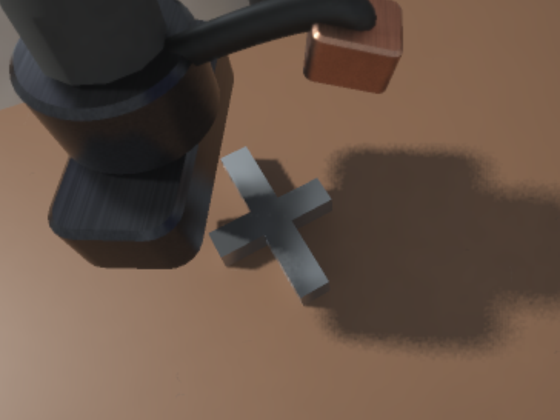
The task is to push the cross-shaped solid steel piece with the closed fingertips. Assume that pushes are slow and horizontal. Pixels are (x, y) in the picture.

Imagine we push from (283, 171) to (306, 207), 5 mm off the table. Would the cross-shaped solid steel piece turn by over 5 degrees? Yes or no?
Yes
